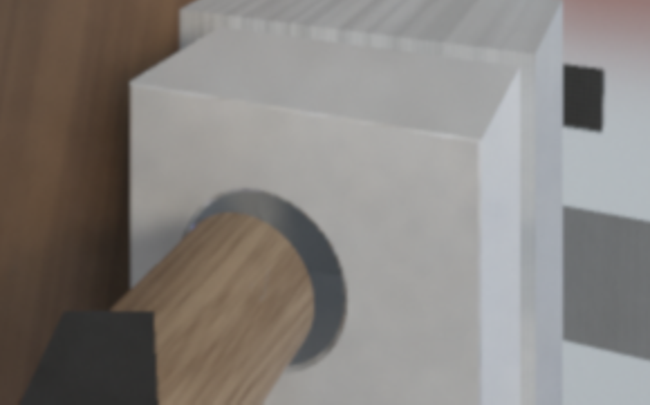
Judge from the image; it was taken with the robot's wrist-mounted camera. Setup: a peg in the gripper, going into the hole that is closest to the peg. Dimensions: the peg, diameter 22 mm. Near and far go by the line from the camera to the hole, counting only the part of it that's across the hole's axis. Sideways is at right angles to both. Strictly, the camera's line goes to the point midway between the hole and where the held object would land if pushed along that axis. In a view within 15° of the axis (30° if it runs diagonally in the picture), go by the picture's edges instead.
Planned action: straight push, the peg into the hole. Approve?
Yes. It's lined up and straight, so push it straight in.
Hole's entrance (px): (260, 280)
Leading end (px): (244, 286)
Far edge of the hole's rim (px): (214, 337)
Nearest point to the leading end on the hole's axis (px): (253, 288)
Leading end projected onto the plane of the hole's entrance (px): (250, 278)
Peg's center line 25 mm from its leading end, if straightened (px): (168, 379)
